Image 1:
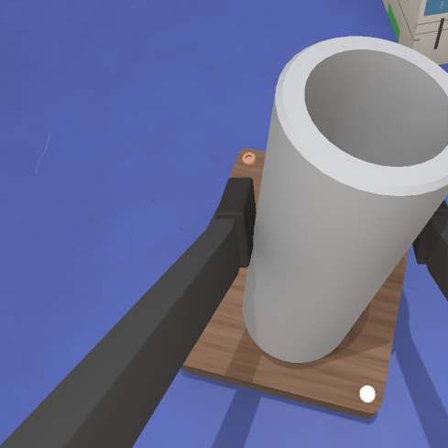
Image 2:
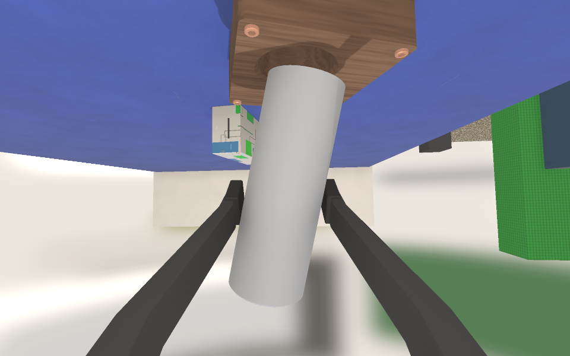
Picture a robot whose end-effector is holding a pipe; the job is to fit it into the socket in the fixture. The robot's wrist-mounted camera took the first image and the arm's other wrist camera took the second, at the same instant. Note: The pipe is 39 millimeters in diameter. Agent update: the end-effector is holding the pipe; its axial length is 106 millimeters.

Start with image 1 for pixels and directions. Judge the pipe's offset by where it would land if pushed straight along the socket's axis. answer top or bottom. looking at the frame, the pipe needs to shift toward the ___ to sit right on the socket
top
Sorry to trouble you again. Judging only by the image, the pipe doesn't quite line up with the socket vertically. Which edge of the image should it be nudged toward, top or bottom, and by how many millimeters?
Top, 4.9 mm
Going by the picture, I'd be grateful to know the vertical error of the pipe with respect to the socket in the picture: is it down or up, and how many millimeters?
Down, 4.9 mm
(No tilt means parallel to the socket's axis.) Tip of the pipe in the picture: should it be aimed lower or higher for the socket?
higher
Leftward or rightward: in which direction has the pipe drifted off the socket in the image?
Leftward
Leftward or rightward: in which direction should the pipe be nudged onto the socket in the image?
Rightward
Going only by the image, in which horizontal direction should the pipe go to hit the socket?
Rightward
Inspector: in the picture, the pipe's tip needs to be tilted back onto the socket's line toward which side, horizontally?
Right
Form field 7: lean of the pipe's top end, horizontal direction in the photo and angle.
Right, 12°
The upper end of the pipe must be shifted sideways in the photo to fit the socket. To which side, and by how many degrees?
Left, 12°
